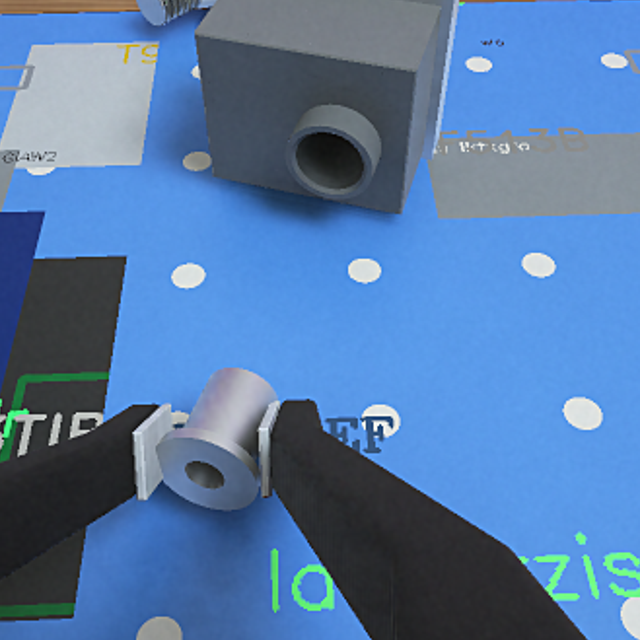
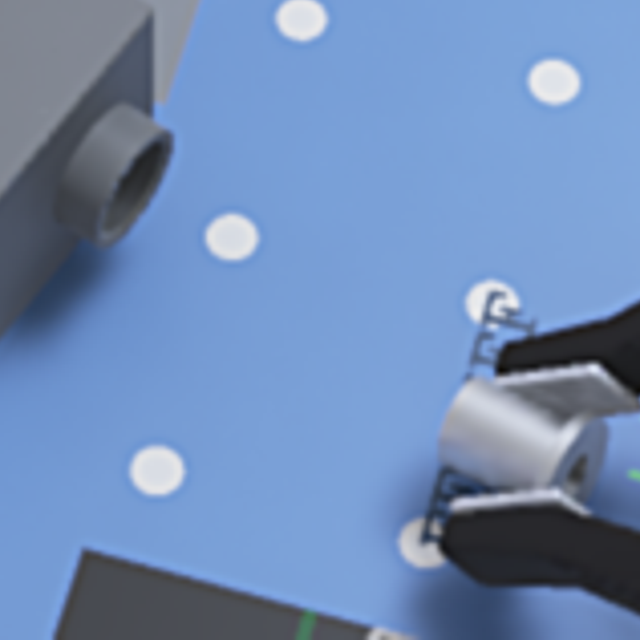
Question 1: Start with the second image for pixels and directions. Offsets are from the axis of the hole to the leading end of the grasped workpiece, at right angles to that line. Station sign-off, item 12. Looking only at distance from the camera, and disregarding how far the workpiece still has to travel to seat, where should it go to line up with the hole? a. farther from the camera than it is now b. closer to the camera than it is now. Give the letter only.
b
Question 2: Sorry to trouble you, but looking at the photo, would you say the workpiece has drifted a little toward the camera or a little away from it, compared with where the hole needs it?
away
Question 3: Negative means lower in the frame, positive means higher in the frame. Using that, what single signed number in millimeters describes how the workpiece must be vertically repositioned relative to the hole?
+3.1 mm
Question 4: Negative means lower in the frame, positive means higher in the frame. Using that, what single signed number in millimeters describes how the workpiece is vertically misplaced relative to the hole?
-3.1 mm
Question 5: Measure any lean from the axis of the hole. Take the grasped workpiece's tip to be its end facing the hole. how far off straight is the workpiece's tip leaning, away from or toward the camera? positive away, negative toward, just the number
+8°
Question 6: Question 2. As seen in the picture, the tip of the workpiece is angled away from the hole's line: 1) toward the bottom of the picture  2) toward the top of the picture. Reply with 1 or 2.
1
